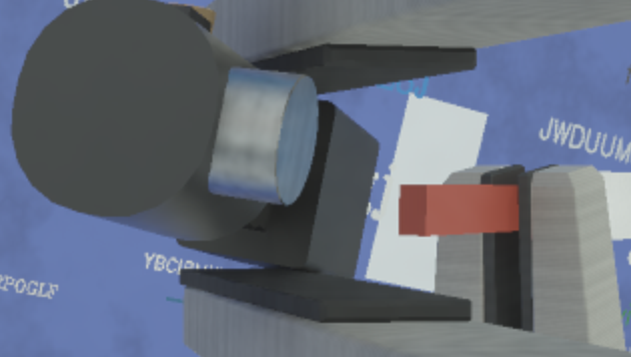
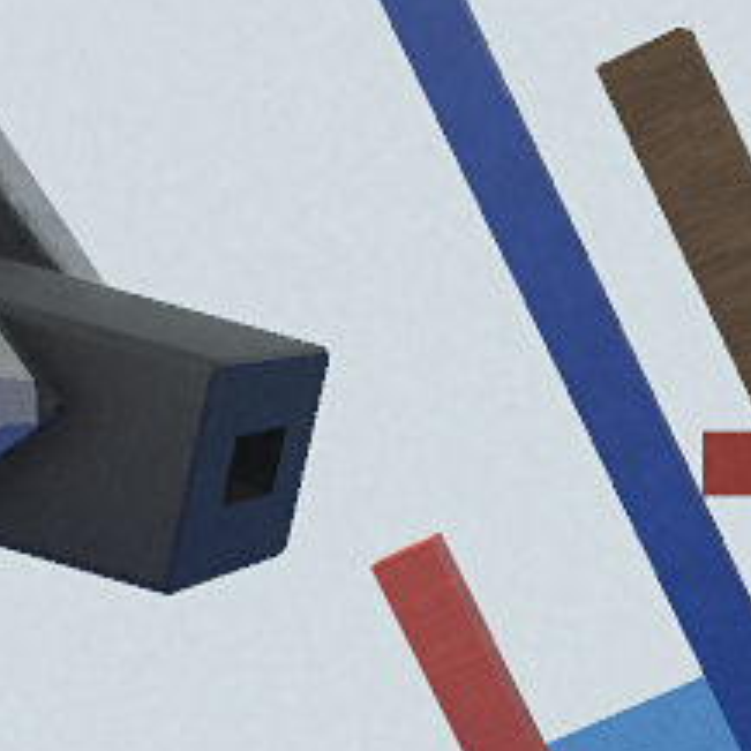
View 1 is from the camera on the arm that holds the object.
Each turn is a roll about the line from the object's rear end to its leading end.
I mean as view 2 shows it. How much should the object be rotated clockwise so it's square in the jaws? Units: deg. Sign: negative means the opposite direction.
8
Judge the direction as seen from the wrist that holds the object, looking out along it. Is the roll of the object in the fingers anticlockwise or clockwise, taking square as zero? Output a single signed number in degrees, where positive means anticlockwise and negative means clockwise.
-8
